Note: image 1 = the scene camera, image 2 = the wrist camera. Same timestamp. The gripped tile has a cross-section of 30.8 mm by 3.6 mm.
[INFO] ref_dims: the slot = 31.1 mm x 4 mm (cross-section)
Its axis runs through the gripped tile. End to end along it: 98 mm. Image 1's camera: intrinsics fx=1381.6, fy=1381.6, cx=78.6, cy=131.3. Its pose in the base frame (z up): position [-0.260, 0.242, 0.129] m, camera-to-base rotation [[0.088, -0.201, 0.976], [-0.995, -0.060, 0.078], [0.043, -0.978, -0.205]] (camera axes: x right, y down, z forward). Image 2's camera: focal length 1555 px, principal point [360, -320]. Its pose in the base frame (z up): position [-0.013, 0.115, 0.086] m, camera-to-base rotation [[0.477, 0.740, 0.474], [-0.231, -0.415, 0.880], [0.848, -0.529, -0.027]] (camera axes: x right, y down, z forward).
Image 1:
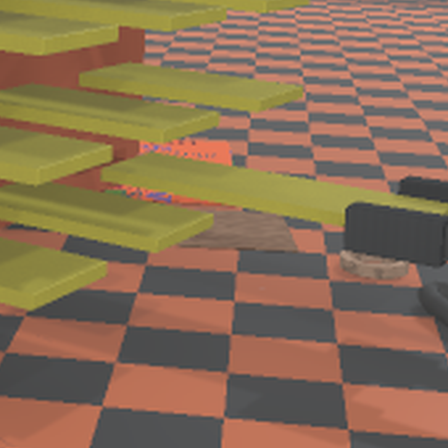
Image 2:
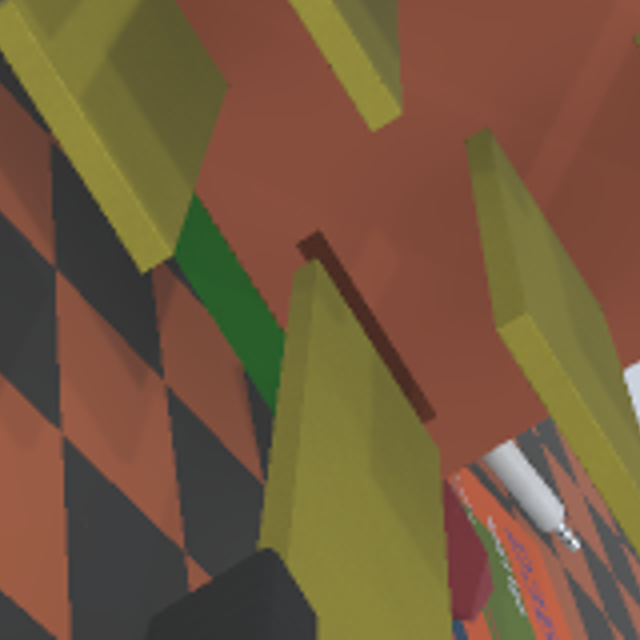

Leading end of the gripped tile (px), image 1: [126, 165]
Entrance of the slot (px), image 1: [101, 161]
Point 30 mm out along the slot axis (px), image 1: [187, 176]
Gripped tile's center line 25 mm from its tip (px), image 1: [198, 178]
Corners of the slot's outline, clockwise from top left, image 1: [74, 163], [127, 146], [126, 159], [74, 176]
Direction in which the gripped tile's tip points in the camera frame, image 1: [-0.85, -0.15, 0.51]
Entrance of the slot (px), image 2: [366, 330]
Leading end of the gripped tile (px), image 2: [366, 360]
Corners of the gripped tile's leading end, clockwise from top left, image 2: [294, 271], [317, 256], [438, 449], [415, 463]
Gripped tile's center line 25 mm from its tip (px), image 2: [365, 460]
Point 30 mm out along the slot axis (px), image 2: [364, 442]
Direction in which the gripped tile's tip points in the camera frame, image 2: [0.01, -0.03, 1.00]
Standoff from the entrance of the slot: 8.9 mm
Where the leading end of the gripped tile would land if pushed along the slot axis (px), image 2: [367, 330]
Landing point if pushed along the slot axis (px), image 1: [101, 161]
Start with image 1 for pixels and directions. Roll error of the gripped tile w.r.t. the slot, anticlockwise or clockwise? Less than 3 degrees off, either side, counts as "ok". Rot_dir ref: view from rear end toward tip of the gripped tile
ok
